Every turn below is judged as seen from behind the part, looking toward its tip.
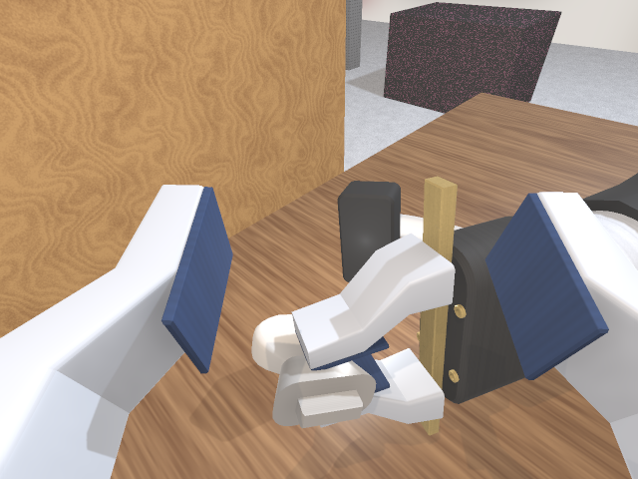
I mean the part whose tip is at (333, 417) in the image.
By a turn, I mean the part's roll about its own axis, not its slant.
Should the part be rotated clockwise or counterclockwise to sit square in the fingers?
Clockwise
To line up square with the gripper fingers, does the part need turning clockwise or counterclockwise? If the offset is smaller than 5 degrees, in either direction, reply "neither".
Clockwise
